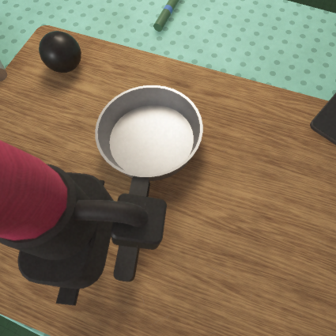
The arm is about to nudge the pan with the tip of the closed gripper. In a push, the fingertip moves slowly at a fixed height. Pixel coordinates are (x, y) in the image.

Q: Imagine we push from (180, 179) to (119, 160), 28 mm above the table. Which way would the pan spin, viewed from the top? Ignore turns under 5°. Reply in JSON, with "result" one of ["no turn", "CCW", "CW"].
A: {"result": "CW"}
